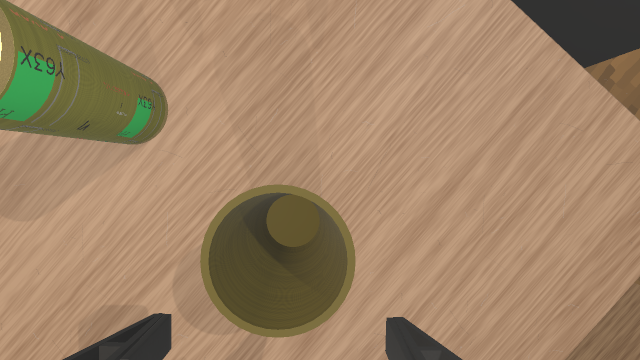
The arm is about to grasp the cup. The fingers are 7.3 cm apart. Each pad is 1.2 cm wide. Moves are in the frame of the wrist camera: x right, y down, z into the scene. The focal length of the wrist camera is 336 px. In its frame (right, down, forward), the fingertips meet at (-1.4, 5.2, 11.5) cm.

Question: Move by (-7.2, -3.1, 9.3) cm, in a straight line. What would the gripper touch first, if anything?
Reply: The cup
